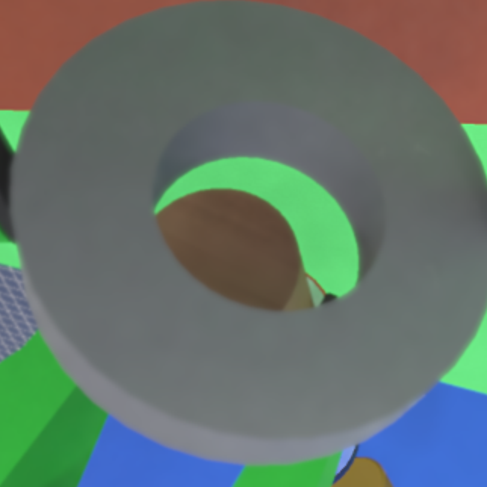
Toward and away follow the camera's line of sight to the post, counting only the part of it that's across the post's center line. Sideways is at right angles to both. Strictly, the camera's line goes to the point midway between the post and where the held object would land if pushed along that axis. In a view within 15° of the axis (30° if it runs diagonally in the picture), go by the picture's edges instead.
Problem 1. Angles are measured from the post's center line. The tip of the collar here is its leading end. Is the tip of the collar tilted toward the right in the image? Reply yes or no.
no
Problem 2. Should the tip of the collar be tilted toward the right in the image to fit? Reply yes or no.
yes
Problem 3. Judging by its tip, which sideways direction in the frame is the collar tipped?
Left
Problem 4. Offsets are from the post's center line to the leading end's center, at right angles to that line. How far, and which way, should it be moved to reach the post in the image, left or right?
4.9 mm left
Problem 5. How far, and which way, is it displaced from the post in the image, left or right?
4.9 mm right
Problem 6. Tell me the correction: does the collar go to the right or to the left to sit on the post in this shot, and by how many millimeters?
To the left, 4.9 millimeters
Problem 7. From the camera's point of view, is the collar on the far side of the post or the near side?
The near side
